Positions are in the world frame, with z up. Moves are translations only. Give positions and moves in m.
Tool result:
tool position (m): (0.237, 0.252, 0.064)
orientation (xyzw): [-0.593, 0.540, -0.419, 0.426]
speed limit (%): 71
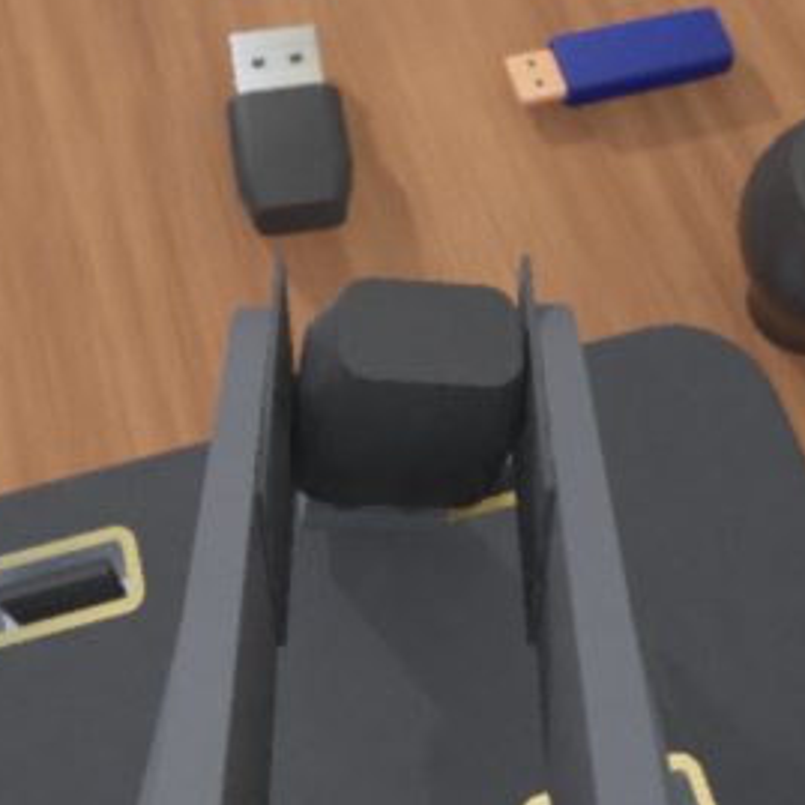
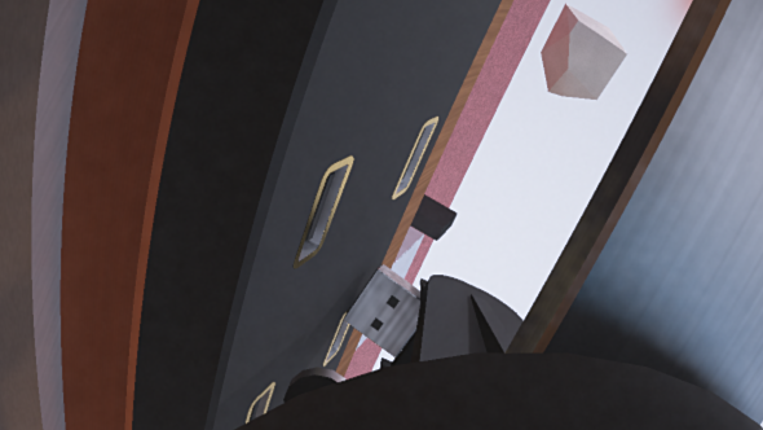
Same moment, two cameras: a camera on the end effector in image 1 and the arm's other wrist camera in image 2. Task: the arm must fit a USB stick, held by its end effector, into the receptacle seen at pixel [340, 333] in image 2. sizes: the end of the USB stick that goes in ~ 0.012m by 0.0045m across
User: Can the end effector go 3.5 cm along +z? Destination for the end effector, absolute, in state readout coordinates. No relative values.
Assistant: (0.237, 0.252, 0.099)
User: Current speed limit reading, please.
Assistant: 71%
